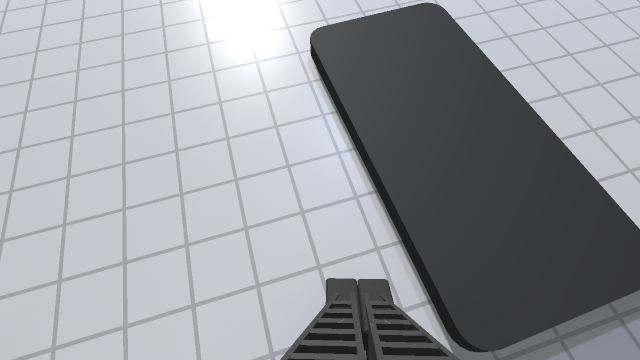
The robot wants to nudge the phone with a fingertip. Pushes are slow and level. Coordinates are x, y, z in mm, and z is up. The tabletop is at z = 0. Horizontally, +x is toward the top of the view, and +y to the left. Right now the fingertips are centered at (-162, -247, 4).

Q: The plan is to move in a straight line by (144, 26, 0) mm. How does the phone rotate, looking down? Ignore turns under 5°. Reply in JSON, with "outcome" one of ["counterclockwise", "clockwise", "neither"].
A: {"outcome": "neither"}
